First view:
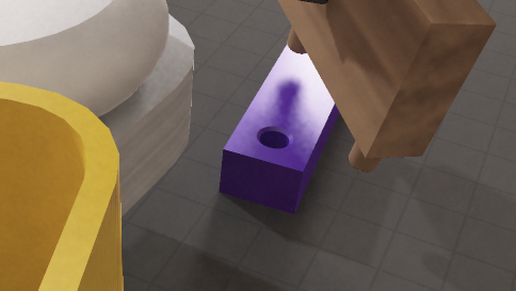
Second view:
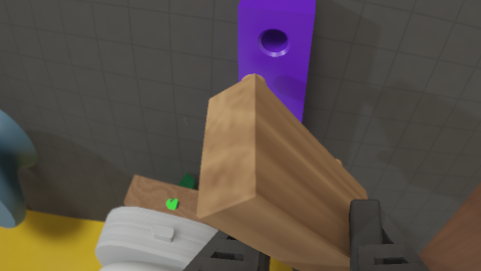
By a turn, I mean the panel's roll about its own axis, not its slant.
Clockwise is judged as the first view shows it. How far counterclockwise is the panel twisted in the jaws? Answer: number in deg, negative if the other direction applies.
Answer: 29
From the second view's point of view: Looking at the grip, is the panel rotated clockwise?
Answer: No
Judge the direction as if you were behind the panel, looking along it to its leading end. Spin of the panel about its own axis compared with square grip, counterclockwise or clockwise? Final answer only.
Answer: Counterclockwise
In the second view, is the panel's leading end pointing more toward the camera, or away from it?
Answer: Away
